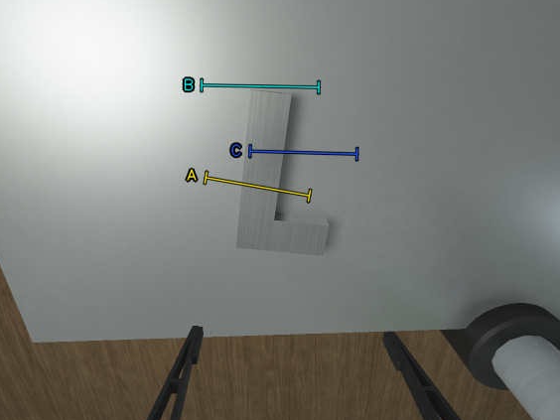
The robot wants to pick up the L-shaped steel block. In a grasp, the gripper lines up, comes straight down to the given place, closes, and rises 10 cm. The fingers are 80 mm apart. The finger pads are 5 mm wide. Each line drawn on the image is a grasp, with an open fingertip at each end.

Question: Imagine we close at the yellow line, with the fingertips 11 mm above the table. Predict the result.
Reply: It's held firmly, and lifts cleanly.
